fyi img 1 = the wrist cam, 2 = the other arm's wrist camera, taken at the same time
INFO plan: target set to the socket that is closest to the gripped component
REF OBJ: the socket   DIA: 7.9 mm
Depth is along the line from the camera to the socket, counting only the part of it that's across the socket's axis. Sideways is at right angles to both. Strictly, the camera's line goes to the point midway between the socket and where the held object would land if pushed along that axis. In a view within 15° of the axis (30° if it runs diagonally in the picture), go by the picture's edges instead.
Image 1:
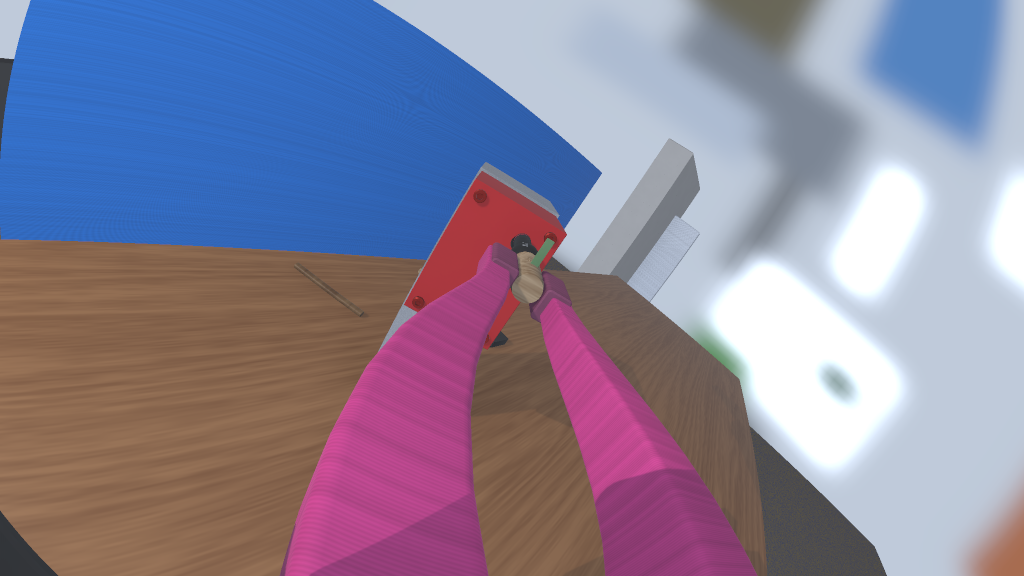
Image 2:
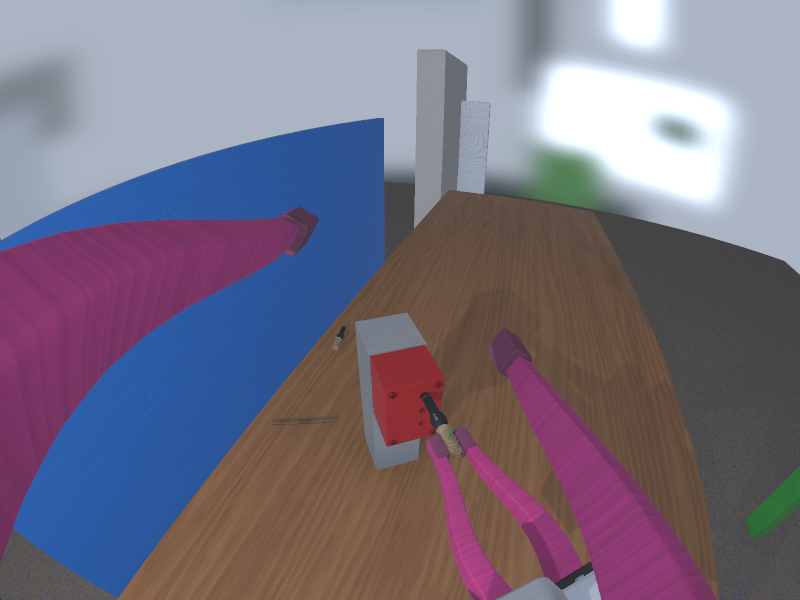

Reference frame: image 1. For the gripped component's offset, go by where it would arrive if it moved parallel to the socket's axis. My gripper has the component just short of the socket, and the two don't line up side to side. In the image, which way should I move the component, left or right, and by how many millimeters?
Left, 1.4 mm
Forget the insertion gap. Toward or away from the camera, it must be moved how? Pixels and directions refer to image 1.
Away from the camera
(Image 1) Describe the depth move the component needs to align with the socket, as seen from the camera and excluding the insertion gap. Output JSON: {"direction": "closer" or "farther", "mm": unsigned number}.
{"direction": "farther", "mm": 1.9}
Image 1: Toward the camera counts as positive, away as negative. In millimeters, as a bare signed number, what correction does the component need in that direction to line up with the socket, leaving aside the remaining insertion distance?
-1.9
